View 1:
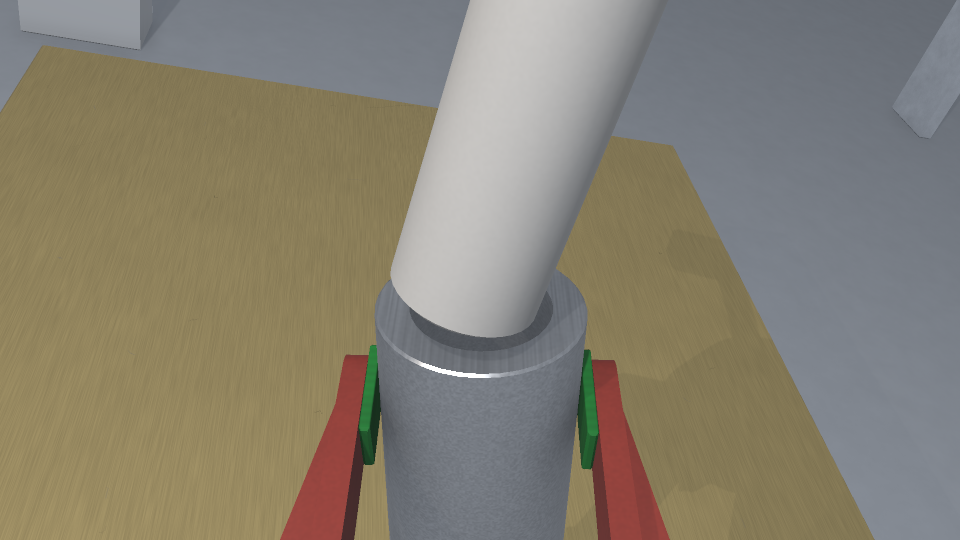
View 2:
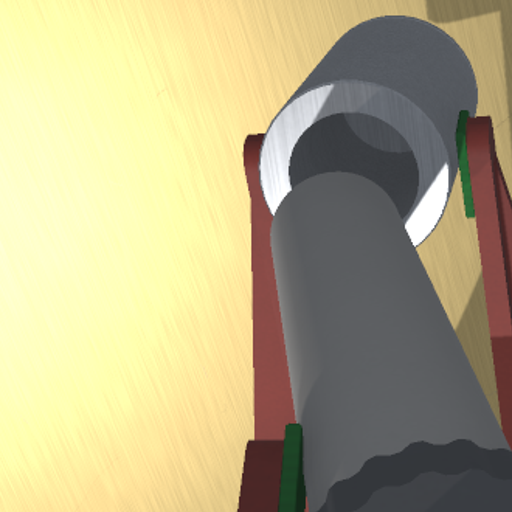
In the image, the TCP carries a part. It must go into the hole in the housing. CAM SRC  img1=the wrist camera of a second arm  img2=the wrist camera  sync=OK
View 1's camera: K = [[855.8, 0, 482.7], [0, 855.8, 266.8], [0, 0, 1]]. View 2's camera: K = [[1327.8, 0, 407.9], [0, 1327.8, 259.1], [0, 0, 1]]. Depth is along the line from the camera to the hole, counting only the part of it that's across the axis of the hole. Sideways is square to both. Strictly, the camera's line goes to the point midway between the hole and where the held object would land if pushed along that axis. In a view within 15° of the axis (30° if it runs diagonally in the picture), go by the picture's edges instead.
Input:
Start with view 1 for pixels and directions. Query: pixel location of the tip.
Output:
(462, 293)

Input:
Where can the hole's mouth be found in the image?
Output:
(481, 305)

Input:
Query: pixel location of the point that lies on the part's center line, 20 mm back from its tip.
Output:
(505, 172)

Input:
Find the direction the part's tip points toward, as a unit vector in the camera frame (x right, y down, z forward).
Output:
[-0.29, 0.80, 0.52]

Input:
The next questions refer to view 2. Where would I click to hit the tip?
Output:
(335, 233)

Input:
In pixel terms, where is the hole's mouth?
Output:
(353, 176)

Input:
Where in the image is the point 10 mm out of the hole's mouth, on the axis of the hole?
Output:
(342, 195)

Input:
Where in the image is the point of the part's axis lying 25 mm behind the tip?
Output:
(351, 284)

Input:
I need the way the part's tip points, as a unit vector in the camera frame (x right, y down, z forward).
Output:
[-0.14, -0.32, 0.94]

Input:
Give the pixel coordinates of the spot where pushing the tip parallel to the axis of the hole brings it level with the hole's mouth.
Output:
(344, 218)

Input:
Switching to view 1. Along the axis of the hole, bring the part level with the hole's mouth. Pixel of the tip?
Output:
(462, 334)

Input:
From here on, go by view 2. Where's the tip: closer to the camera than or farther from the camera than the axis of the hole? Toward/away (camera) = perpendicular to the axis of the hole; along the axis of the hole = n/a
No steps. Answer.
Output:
farther

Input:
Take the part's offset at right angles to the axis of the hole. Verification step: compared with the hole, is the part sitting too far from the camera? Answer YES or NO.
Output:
YES

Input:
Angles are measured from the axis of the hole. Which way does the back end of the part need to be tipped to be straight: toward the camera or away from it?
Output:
The back end needs to be tipped away from the camera.

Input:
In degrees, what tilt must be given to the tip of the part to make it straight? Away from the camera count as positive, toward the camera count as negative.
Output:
-10°

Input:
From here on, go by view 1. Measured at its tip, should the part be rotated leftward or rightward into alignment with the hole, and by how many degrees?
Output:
Rightward, 16°

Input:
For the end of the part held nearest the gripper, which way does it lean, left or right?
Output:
right
